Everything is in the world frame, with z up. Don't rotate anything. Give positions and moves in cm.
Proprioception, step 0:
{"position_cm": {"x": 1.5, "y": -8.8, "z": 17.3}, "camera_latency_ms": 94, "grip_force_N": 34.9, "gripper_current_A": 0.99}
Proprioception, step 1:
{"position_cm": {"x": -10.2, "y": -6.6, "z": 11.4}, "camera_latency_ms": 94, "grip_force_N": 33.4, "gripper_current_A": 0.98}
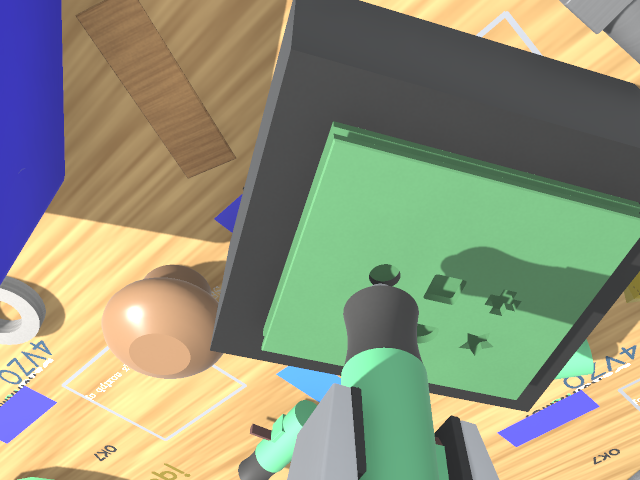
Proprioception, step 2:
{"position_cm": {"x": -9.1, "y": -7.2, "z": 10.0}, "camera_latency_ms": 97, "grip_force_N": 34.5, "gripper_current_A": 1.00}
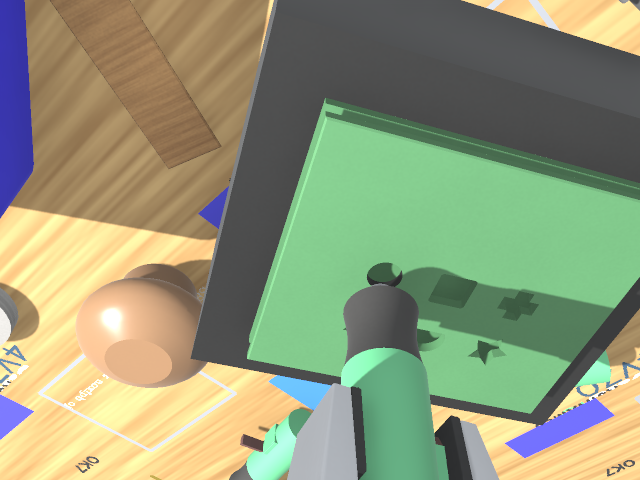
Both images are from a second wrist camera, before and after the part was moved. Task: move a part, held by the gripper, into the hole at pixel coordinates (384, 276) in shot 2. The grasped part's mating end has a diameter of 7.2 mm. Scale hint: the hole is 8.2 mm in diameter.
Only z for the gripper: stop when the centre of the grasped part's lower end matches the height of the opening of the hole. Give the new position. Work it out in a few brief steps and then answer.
Now at {"x": -9.1, "y": -7.2, "z": 10.0}
Move by {"x": 0.0, "y": 0.0, "z": -0.5}
x: -9.1 + 0.0 = -9.1
y: -7.2 + 0.0 = -7.2
z: 10.0 - 0.5 = 9.5
Final answer: {"x": -9.1, "y": -7.2, "z": 9.5}

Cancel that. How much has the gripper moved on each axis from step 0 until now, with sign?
{"x": -10.6, "y": 1.6, "z": -7.3}

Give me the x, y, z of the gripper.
{"x": -9.1, "y": -7.2, "z": 10.0}
